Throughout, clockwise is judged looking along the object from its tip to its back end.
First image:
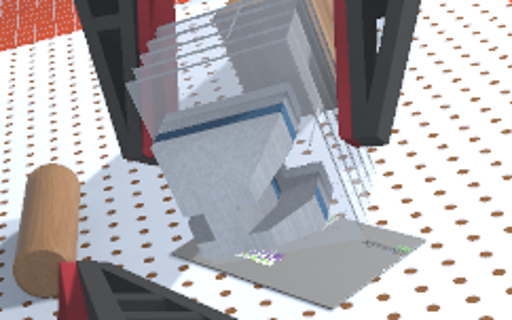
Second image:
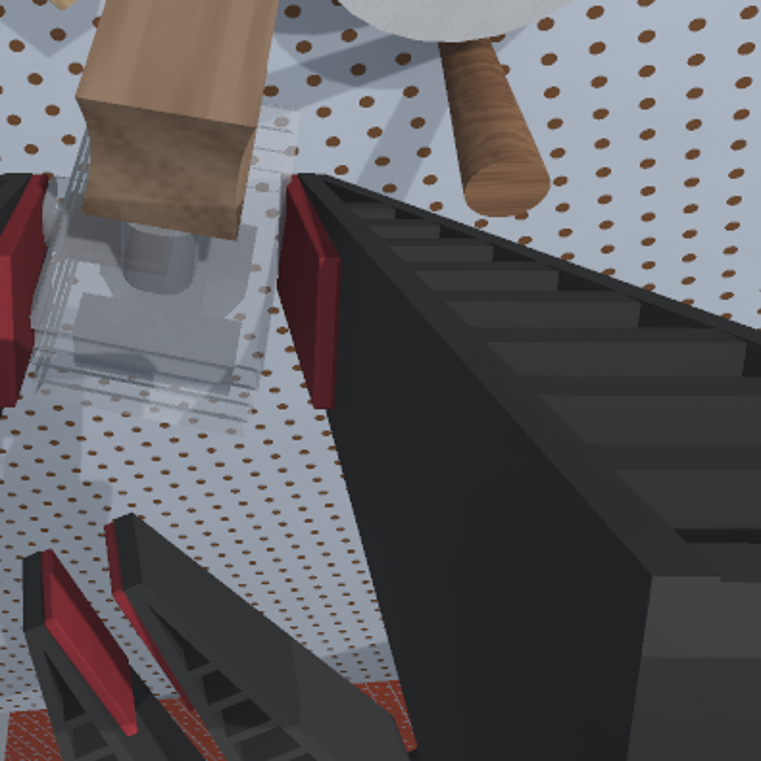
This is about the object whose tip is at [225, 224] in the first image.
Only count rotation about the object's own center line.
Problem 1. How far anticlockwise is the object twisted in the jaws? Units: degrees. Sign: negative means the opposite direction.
10.7

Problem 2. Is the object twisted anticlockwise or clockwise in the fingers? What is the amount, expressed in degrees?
Anticlockwise, 10.7°
